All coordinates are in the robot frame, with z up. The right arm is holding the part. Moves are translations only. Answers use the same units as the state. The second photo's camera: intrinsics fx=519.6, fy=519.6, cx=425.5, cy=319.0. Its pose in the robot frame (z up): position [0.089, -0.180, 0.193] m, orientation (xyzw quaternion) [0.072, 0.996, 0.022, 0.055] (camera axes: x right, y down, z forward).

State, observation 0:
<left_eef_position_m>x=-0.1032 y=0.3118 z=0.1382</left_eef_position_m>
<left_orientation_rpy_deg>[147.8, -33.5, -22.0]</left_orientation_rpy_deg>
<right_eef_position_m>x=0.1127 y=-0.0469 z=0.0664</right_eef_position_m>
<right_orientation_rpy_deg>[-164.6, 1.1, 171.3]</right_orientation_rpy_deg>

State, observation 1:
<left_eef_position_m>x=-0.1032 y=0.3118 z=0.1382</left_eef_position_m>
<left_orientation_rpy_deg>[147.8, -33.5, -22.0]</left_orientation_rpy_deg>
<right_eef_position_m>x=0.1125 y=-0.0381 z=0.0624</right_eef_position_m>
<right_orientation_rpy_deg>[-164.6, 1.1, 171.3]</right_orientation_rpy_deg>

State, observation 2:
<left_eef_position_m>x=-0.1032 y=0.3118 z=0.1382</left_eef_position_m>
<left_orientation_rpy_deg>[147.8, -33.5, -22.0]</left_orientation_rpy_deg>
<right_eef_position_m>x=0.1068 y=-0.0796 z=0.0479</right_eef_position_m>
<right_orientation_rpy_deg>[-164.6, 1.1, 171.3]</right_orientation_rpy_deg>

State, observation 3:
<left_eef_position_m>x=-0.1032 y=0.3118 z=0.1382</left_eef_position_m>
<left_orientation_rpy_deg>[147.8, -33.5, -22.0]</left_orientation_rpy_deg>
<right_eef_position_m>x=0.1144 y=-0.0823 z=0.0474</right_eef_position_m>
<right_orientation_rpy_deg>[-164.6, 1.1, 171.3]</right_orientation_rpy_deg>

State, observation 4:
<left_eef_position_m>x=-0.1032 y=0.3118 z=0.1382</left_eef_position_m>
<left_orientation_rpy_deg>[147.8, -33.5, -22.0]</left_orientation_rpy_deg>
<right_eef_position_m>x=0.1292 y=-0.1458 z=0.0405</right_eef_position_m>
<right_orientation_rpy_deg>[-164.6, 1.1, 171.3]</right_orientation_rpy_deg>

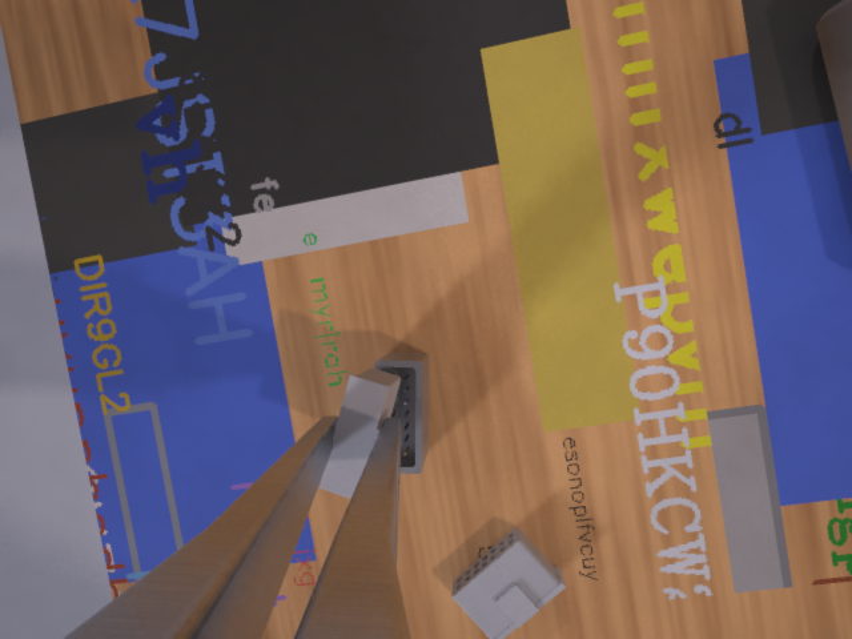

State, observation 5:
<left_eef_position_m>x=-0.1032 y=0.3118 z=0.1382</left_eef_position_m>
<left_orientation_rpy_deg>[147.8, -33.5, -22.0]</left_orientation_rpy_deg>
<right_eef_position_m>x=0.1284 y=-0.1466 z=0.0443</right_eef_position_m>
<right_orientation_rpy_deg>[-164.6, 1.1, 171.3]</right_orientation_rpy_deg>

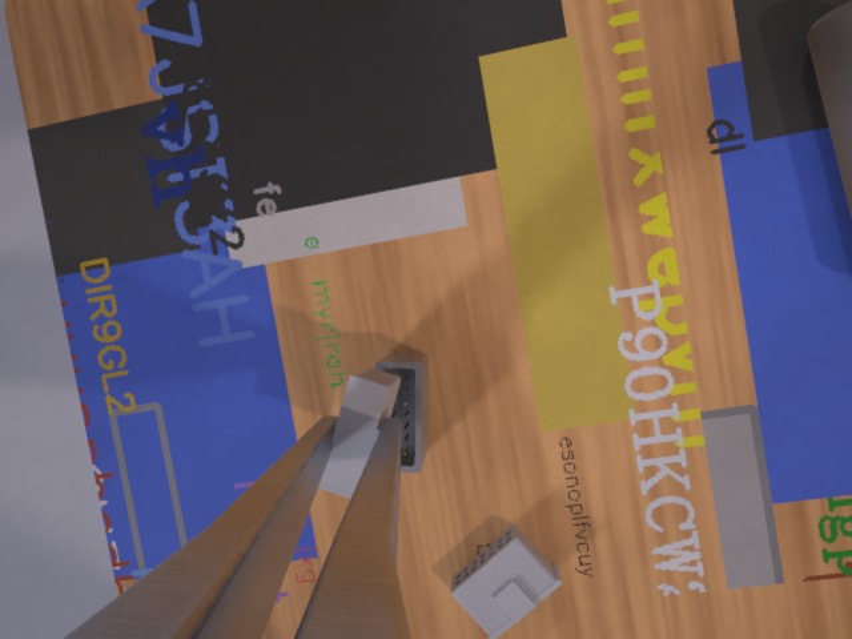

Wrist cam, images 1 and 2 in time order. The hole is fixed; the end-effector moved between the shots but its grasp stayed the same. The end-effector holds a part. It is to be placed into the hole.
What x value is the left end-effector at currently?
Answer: -0.1032 m
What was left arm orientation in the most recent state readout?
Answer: [147.8, -33.5, -22.0]
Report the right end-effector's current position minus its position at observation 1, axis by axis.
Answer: x=0.0159 y=-0.1085 z=-0.0181
